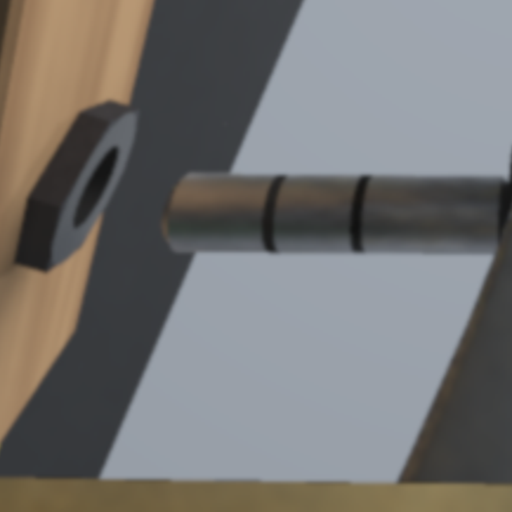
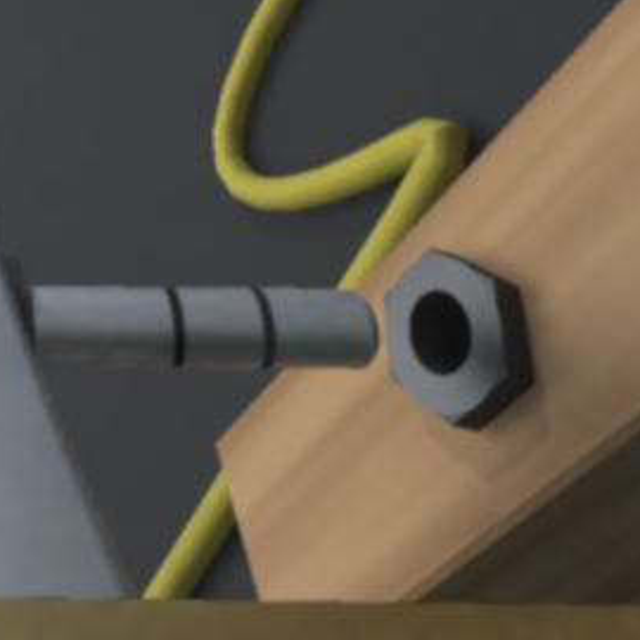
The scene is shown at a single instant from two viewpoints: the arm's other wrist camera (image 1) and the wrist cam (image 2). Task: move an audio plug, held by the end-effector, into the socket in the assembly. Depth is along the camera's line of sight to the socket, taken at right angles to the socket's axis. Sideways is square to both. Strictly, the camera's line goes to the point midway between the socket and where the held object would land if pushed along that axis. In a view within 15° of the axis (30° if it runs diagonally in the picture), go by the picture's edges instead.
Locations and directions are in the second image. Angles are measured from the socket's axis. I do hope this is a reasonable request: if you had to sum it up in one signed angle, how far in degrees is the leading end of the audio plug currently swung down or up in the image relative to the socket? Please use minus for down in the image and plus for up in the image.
+13°
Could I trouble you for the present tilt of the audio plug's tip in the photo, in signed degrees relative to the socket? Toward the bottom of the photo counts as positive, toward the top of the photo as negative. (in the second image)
-13°
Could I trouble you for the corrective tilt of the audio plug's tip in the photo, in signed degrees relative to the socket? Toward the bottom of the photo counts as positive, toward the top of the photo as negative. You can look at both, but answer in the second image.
+13°
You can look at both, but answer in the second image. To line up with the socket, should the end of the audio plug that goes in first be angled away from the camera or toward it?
away
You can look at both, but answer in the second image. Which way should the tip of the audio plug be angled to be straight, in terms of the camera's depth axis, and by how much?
Away from the camera, 16°
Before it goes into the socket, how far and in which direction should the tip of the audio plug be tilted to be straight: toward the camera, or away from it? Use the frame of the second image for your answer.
16° away from the camera
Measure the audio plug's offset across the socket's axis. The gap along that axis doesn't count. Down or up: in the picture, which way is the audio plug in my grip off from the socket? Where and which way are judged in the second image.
down
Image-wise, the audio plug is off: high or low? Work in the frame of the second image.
Low
